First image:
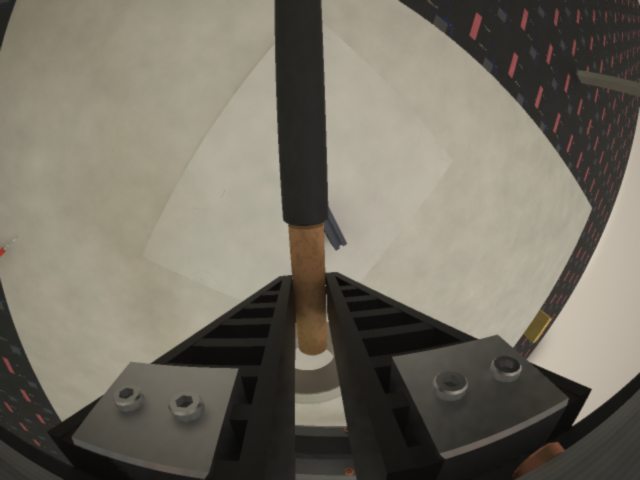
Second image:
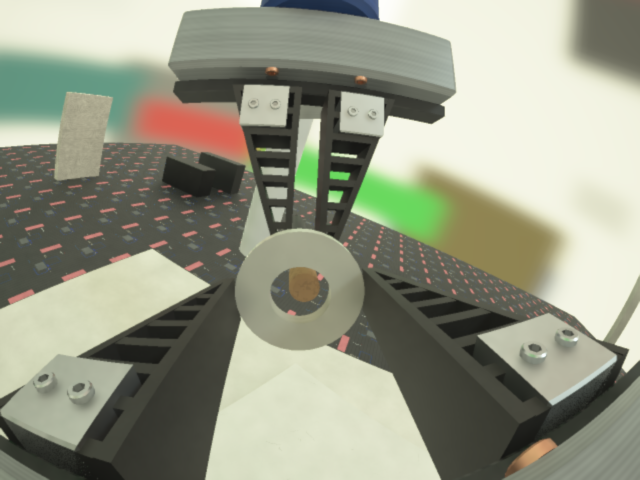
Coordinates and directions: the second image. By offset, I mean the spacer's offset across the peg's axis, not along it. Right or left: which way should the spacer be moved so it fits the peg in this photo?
right
